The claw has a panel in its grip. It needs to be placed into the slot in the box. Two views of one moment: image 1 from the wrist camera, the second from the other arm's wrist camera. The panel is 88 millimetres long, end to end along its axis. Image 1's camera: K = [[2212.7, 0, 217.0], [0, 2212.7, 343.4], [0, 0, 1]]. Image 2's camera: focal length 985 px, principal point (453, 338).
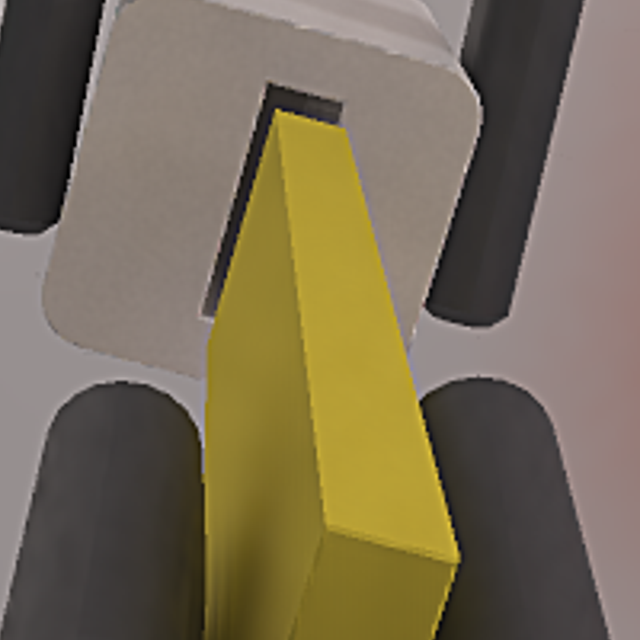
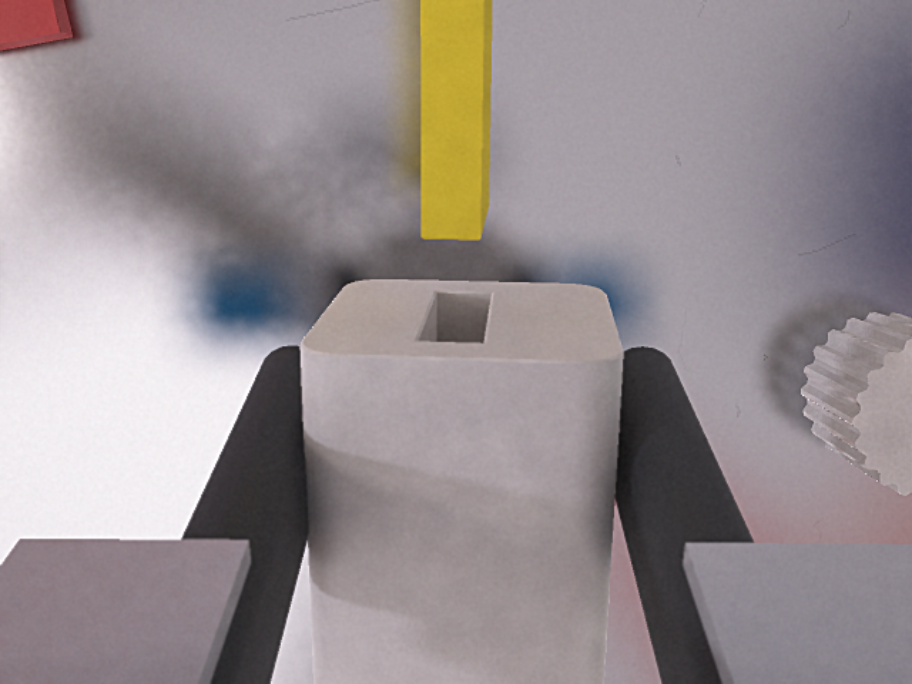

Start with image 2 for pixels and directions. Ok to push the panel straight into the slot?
Yes. It's lined up and straight, so push it straight in.

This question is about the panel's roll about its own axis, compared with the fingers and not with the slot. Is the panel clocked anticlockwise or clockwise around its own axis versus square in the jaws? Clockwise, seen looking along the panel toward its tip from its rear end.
clockwise

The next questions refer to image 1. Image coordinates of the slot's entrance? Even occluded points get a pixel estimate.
(271, 211)

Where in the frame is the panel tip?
(275, 237)

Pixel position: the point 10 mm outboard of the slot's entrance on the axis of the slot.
(273, 241)

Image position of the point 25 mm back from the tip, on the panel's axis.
(283, 327)

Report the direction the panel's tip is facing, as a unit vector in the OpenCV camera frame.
[0.00, -0.29, 0.96]

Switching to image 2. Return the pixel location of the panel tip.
(458, 221)

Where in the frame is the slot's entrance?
(457, 314)

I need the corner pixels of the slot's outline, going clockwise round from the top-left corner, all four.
(436, 290), (491, 291), (483, 342), (417, 340)

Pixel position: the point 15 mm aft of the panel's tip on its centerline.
(459, 76)

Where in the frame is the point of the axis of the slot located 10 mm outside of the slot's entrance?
(458, 223)

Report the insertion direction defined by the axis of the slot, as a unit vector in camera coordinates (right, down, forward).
[-0.01, 0.96, 0.29]

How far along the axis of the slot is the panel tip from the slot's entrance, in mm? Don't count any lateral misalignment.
10.2 mm

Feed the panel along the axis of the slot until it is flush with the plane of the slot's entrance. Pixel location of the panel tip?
(457, 314)

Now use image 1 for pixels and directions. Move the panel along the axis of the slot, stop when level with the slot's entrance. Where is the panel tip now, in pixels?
(272, 207)
